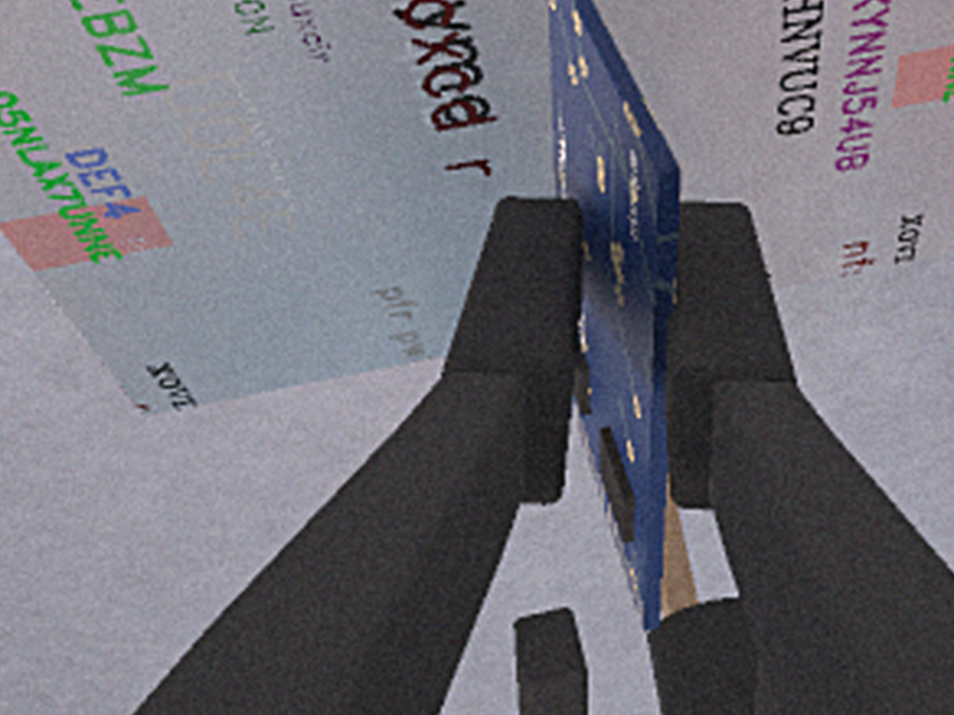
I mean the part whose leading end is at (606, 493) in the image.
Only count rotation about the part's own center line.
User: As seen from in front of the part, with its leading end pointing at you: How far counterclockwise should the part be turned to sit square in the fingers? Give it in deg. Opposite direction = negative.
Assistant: 19
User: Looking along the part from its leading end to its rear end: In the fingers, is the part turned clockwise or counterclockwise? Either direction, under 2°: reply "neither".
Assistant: clockwise
